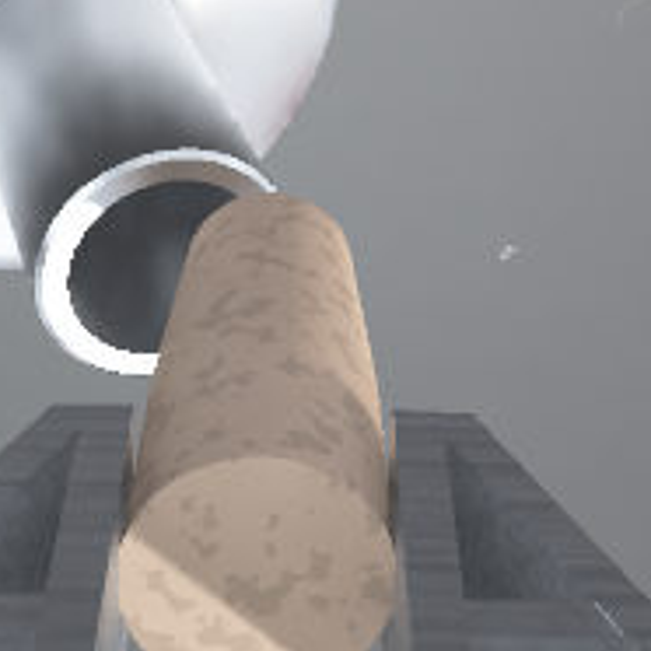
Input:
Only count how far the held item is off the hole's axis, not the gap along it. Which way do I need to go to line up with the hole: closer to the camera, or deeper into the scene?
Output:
Deeper into the scene.
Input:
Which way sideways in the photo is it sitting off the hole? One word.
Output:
right
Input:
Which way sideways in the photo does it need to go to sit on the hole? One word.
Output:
left
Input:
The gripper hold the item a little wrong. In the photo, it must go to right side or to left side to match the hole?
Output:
Left side
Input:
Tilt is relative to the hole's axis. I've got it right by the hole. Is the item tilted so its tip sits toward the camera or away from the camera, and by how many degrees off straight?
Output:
Tip away from the camera, 13°
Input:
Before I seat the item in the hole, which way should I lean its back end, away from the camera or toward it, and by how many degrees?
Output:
Away from the camera, by 13 degrees.
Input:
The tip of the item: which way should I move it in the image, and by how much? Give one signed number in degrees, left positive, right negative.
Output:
14°
